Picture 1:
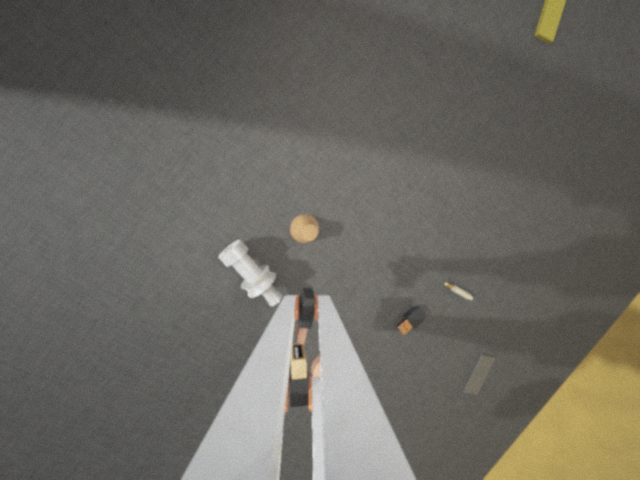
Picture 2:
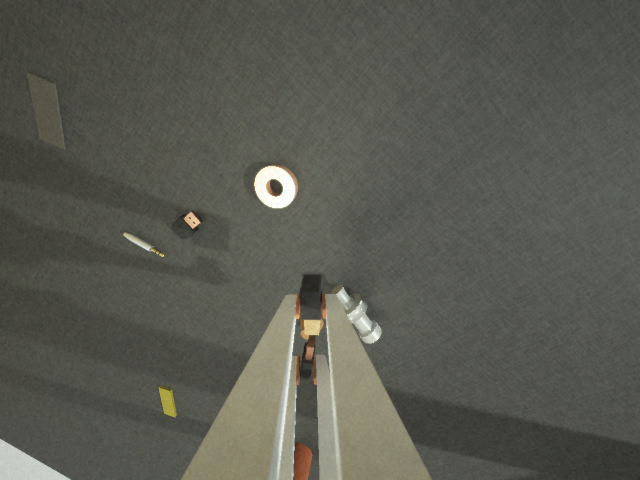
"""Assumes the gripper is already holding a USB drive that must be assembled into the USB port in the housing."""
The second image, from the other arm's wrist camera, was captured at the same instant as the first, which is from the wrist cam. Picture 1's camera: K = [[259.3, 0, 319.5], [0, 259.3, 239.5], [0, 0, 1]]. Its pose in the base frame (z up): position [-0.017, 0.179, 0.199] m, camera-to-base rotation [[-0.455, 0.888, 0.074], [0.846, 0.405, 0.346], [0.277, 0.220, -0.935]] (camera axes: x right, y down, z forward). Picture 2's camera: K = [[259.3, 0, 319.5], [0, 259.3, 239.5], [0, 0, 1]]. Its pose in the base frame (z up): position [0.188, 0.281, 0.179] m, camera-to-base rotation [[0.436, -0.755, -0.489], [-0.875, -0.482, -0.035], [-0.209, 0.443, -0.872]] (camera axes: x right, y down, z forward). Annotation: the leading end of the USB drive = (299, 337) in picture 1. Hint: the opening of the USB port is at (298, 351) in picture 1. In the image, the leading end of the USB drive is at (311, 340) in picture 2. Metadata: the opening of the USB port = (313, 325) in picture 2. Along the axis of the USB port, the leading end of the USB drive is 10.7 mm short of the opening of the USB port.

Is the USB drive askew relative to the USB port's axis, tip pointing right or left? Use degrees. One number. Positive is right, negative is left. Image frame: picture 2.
11
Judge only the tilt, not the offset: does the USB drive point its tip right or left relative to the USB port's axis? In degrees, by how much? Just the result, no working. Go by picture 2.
Right, 11 deg
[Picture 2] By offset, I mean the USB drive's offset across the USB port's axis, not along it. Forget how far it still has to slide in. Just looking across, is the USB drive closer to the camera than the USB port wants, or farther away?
closer
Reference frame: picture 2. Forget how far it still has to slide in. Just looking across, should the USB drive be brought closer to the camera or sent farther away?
farther away
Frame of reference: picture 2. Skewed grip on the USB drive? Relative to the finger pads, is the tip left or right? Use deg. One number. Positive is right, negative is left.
11
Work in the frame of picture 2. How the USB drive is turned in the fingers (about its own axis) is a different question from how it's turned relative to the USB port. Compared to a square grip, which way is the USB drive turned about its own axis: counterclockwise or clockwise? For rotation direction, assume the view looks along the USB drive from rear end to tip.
Counterclockwise
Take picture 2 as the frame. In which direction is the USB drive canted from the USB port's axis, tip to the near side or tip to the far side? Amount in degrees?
Near side, 2 deg
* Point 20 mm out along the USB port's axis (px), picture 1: (297, 323)
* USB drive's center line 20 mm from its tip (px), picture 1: (305, 308)
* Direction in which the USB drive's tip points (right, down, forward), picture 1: [-0.20, 0.95, 0.22]
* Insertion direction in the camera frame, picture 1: [-0.01, 0.97, 0.26]
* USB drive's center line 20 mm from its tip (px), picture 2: (307, 361)
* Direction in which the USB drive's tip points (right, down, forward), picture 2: [0.17, -0.89, -0.43]
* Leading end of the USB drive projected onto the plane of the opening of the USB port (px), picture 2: (311, 327)
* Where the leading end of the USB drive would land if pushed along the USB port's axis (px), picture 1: (300, 352)
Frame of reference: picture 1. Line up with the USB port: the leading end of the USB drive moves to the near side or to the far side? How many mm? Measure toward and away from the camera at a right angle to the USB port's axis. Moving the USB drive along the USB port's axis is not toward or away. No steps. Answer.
Far side, 1.6 mm
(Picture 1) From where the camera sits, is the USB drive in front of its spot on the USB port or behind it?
in front
